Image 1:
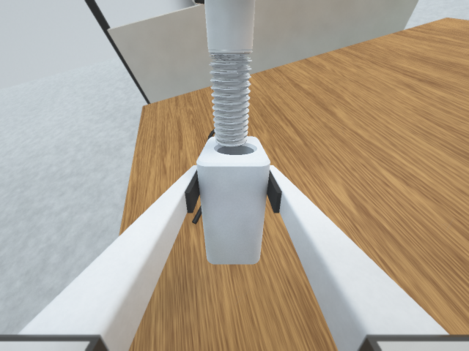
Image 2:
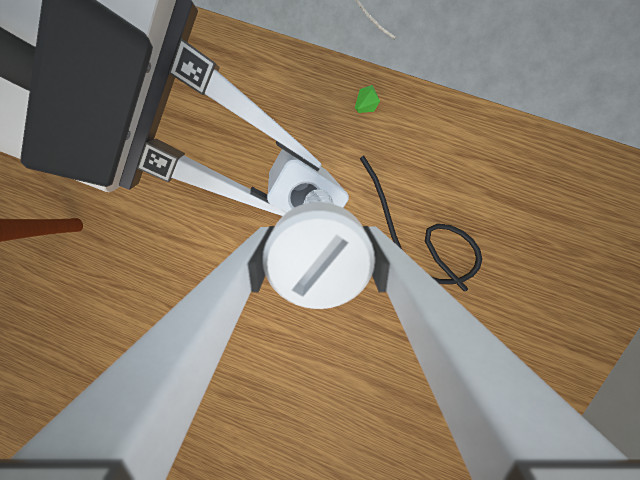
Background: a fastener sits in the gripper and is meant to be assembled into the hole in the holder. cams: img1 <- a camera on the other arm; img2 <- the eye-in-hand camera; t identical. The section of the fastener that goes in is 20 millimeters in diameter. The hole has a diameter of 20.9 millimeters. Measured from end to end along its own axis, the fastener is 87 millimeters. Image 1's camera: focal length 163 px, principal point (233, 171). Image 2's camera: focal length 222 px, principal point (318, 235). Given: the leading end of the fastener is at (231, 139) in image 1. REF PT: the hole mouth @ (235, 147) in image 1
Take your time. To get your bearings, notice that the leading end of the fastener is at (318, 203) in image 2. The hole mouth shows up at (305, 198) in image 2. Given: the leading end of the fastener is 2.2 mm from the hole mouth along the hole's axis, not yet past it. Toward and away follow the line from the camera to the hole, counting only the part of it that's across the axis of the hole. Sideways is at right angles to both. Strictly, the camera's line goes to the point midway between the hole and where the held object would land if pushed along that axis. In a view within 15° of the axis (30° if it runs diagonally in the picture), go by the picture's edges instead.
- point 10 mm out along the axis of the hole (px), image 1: (235, 129)
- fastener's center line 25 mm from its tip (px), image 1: (230, 95)
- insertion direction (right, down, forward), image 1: [0.00, 0.90, 0.44]
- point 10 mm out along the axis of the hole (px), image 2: (307, 204)
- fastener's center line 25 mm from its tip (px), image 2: (318, 213)
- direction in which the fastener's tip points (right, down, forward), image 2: [0.00, -0.38, 0.92]
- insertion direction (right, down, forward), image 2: [-0.17, -0.48, 0.86]
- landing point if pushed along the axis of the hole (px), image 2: (318, 201)
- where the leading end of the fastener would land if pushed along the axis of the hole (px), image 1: (231, 143)

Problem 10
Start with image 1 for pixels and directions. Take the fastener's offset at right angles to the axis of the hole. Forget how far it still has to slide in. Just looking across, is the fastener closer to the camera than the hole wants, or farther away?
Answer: farther away

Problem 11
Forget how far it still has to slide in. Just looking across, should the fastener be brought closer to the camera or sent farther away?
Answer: closer

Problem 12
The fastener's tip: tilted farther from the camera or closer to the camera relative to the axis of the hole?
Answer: farther

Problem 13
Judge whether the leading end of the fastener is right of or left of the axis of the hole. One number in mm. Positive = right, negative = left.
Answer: -2

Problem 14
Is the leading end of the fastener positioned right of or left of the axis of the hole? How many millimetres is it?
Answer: 2 mm left
